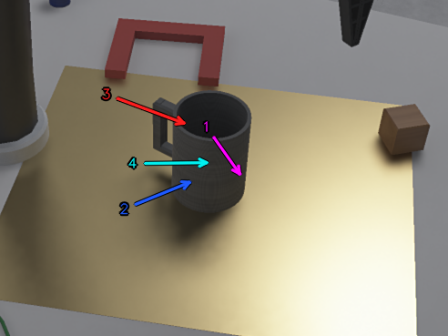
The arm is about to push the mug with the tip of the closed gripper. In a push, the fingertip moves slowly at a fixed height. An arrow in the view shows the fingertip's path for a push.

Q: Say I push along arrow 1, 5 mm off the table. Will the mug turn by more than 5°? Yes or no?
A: Yes

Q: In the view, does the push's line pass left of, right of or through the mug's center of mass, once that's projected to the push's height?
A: Right of it

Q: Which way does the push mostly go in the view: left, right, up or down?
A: down
